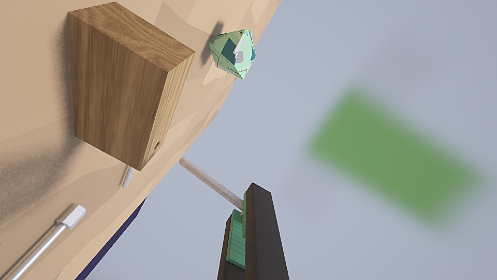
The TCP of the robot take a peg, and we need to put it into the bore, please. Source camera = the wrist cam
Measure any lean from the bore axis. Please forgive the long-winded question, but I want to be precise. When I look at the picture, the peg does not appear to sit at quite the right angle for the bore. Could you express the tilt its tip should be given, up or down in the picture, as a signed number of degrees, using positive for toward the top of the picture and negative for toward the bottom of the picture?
-7°
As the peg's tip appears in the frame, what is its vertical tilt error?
Tip tilted up
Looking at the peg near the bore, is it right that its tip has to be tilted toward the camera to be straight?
Yes
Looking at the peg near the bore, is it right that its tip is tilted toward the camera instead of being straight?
No
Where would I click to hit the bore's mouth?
[156, 145]
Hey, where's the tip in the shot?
[180, 159]
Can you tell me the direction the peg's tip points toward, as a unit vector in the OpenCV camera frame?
[-0.81, -0.59, 0.05]
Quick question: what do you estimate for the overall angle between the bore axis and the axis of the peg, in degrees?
11°
